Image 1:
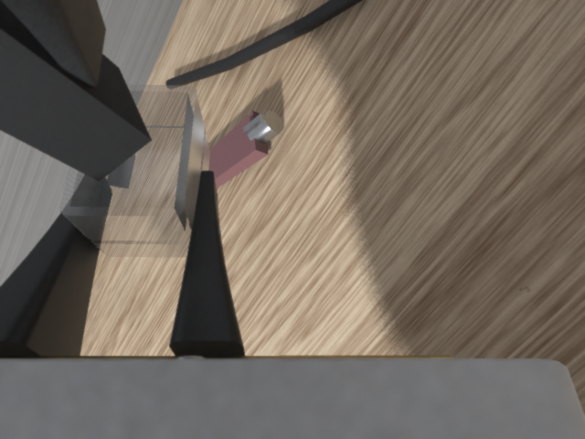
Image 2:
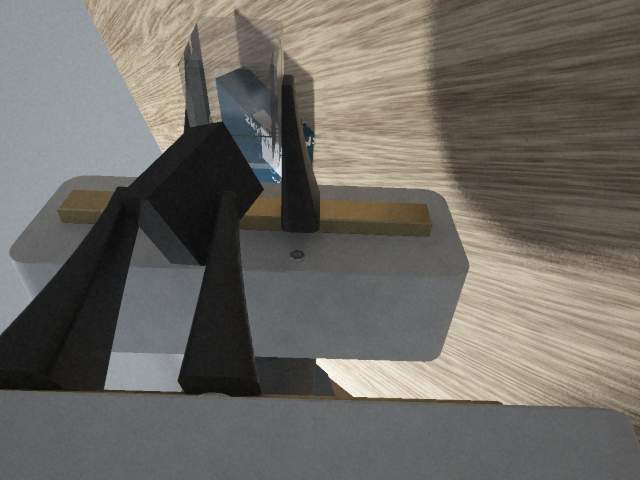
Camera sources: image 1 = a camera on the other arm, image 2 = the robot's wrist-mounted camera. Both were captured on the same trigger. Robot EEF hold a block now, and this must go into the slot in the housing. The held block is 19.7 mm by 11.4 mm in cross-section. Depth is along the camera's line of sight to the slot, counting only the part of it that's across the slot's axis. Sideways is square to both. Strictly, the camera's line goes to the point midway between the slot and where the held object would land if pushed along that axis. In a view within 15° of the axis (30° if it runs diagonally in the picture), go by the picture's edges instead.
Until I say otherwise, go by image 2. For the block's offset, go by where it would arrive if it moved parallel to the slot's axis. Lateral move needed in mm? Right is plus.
-1.0 mm
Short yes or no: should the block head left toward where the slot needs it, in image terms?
Yes
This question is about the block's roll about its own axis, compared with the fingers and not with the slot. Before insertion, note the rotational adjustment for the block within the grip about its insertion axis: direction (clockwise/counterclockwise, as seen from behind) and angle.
Clockwise, 29°
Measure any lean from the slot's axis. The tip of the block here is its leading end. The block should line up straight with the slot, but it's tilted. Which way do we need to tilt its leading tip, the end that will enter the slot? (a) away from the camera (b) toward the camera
a
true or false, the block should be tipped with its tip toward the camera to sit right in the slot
false
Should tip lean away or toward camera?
away
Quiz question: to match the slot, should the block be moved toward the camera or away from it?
Toward it
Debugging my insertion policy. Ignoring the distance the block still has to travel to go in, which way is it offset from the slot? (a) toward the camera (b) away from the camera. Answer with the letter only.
b
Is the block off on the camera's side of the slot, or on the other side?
the other side
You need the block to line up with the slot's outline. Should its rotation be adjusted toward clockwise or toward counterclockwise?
It should be adjusted toward clockwise.
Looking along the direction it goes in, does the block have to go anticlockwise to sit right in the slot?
No
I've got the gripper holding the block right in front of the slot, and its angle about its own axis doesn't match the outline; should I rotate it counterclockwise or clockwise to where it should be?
Rotate it 28° clockwise.
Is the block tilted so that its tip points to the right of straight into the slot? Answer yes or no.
yes
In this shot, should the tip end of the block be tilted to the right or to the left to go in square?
It should be tilted to the left.
